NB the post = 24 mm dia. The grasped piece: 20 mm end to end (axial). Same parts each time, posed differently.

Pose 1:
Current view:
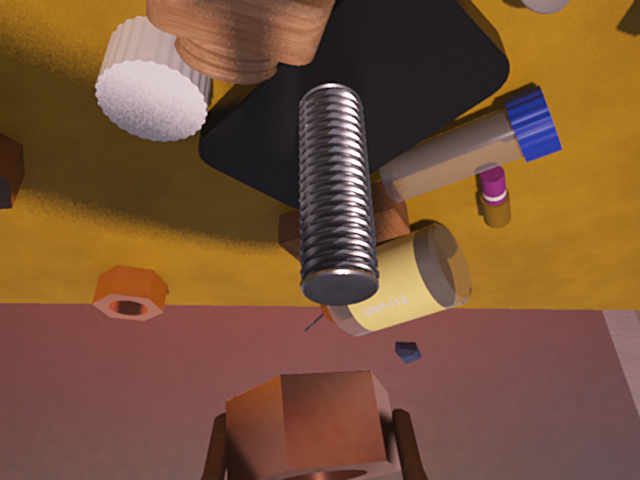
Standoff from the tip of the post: 29.1 mm

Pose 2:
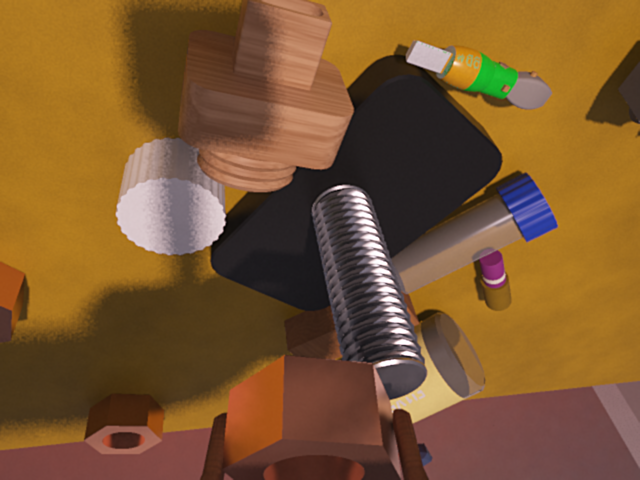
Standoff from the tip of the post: 2.8 mm

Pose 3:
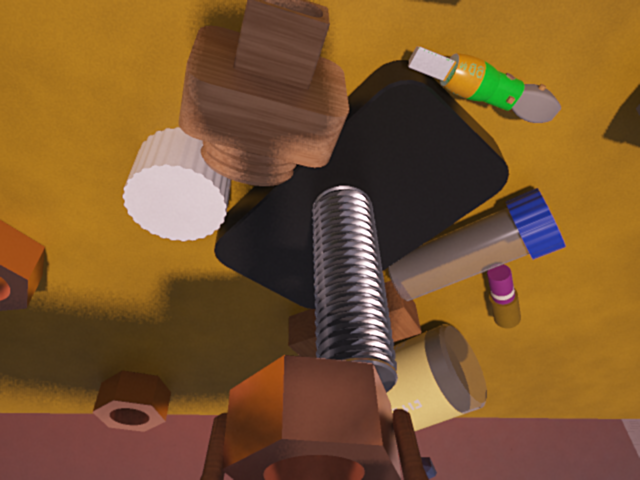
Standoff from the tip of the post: 6.4 mm

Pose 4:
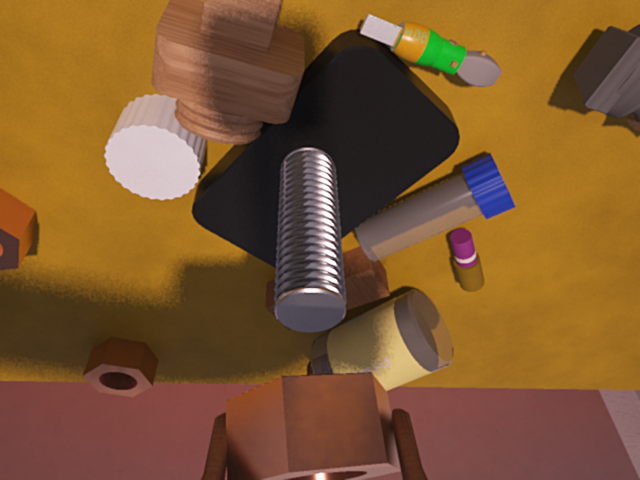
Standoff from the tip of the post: 31.5 mm

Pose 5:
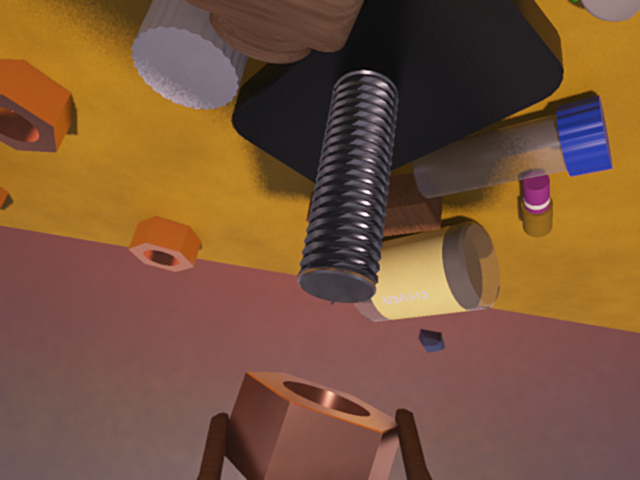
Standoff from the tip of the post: 30.3 mm

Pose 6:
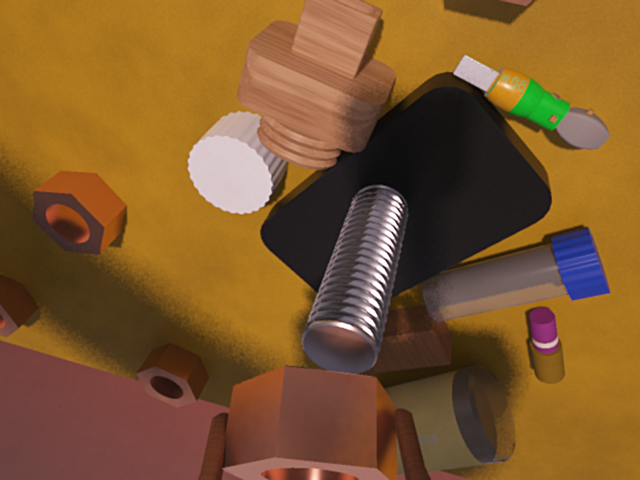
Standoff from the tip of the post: 17.1 mm

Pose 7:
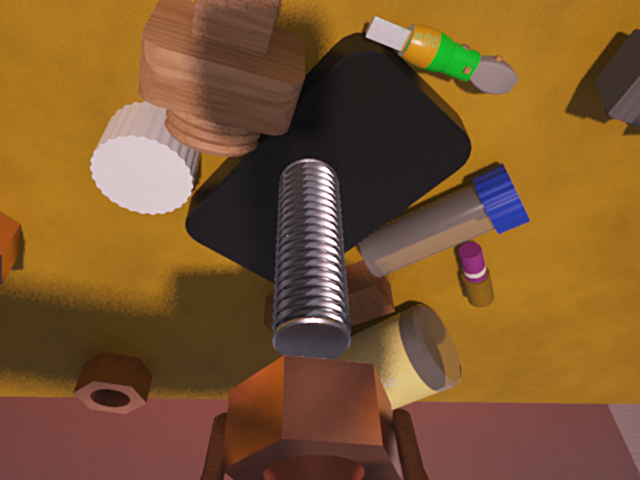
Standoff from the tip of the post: 16.4 mm

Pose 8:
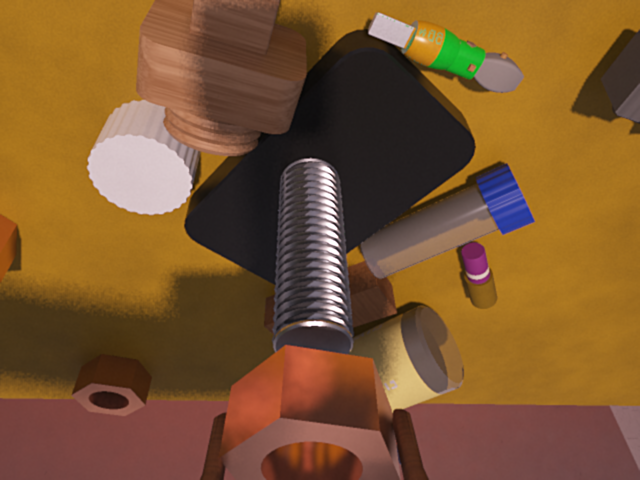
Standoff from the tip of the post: 13.8 mm
